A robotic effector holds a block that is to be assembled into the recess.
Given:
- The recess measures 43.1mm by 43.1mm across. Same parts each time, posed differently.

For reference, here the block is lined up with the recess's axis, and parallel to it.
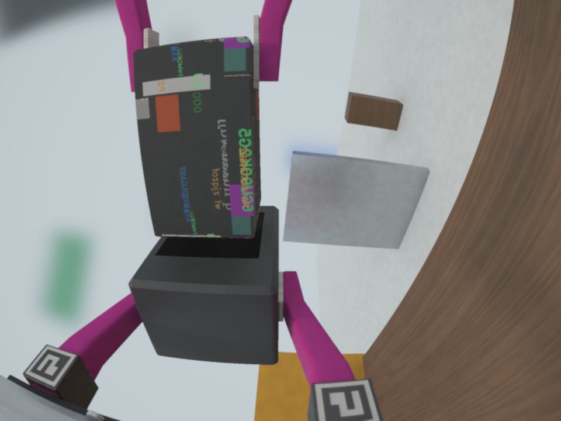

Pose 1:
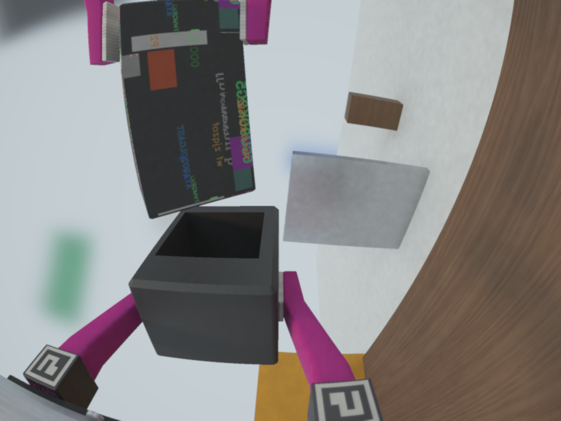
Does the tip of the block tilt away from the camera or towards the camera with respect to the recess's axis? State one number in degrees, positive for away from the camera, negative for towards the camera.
-1
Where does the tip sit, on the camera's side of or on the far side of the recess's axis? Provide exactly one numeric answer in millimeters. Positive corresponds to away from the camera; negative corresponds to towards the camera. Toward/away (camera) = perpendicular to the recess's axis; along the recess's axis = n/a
-3
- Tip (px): (191, 191)
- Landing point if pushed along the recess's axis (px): (197, 237)
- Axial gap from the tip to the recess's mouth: 22 mm

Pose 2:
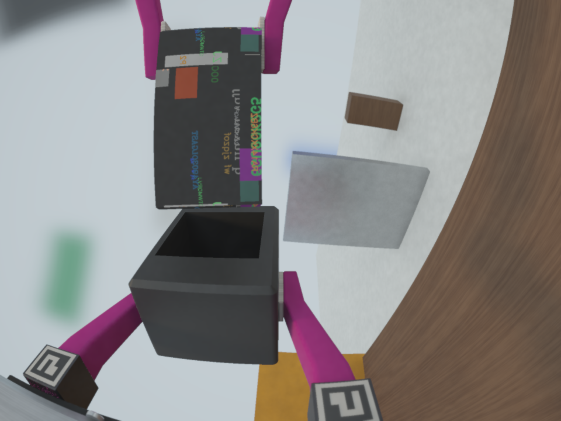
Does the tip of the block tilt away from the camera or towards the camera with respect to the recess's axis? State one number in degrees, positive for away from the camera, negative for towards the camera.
-15
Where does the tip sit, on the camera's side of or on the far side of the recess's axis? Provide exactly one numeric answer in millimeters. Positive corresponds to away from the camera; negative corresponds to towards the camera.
1
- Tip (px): (212, 201)
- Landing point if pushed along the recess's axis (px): (215, 230)
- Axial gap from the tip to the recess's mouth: 14 mm

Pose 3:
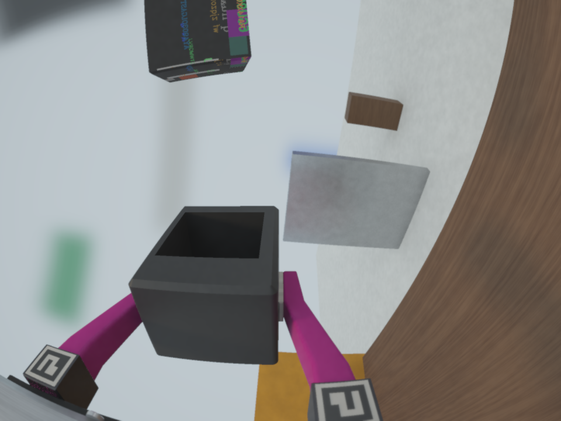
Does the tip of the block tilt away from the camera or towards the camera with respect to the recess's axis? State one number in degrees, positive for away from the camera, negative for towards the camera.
-3
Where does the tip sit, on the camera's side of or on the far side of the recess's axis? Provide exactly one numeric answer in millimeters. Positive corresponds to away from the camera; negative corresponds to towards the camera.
18
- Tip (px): (203, 71)
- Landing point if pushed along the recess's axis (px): (212, 215)
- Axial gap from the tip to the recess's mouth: 71 mm

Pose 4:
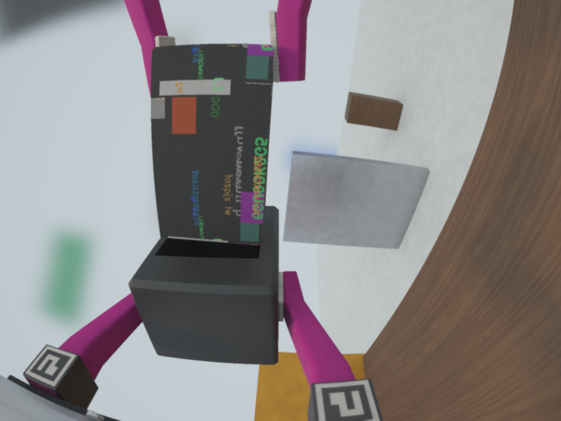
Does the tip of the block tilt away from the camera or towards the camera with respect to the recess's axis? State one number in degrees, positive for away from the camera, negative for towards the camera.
1
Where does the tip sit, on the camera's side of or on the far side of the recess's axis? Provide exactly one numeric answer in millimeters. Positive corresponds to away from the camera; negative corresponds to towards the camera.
-1
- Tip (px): (218, 220)
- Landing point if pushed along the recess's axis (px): (220, 232)
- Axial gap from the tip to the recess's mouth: 6 mm

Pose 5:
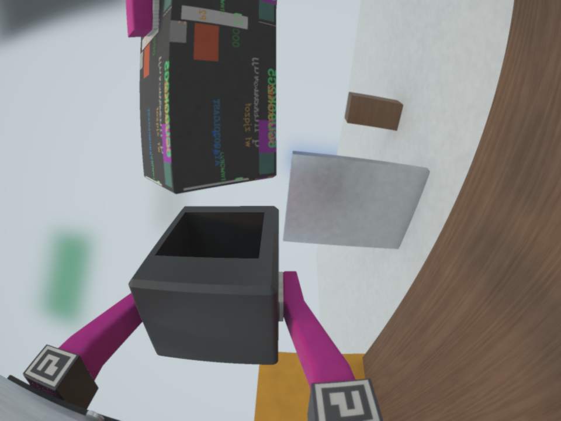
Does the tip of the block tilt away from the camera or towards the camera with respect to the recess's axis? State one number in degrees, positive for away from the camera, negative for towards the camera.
-6
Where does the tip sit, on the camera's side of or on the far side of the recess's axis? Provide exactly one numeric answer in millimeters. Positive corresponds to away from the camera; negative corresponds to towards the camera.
-7
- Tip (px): (204, 177)
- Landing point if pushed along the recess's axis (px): (211, 239)
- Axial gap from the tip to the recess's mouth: 28 mm

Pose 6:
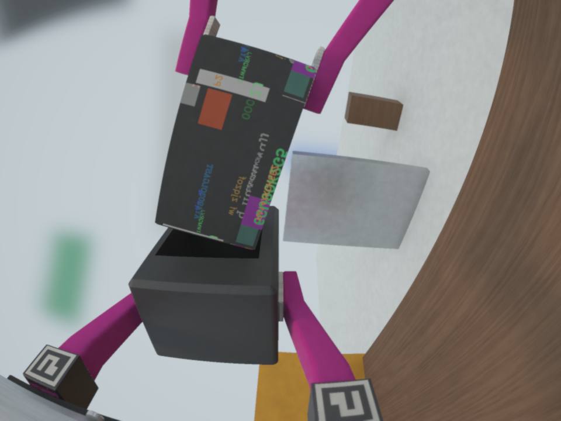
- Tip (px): (210, 217)
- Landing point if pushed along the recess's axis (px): (212, 231)
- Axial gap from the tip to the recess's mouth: 7 mm

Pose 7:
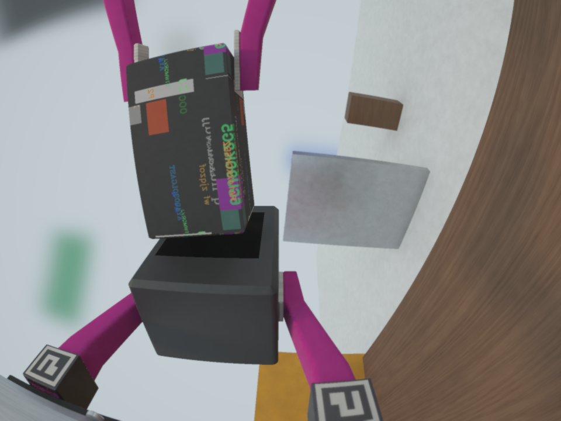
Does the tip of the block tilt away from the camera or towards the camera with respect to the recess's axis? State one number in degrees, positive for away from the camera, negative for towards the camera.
-9
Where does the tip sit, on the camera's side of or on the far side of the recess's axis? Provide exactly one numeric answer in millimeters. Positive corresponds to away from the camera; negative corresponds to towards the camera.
2
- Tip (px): (207, 221)
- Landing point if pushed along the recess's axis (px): (208, 230)
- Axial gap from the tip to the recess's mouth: 5 mm
